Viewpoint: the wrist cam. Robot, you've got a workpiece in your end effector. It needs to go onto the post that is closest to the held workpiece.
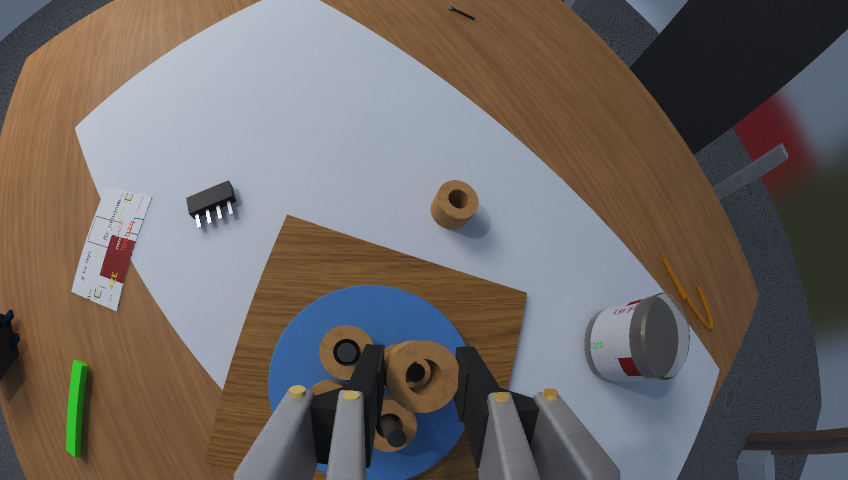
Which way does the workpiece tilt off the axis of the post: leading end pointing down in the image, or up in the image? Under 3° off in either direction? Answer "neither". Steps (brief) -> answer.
Leading end at (414, 372)
10 mm back along its center line: (419, 374)
If it were straight, that would be at (419, 373)
The difference has a component of 1.0 px down in the image
At about 2.48 px/mm, that's 1.0 / 2.48 = 0.4 mm
Its rear end leans asin(0.4 / 10) = 2° that way, so its leading end points up in the image
Answer: neither

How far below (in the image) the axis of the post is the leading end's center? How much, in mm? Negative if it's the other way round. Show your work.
Leading end at (414, 372), post at (415, 372)
Gap along the axis ≈ 0.8 mm
Pushed straight on, it lands at (414, 371)
Its miss has a component of 0.7 px up in the image
Scale that way ≈ 2.3 px/mm
Offset = 0.7 / 2.3 = 0.3 mm
Answer: -0.3

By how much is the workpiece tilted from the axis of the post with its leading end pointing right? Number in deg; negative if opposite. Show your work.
Leading end at (414, 372)
10 mm back along its center line: (419, 374)
If it were straight, that would be at (419, 373)
The difference has a component of 0.6 px left
At about 2.5 px/mm, that's 0.6 / 2.5 = 0.2 mm
Its rear end leans asin(0.2 / 10) = 1° that way, so its leading end points right
Answer: 1
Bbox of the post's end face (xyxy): [406, 363, 425, 381]
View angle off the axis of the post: 12°
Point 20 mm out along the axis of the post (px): (426, 375)
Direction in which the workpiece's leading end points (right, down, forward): [-0.17, 0.29, 0.94]
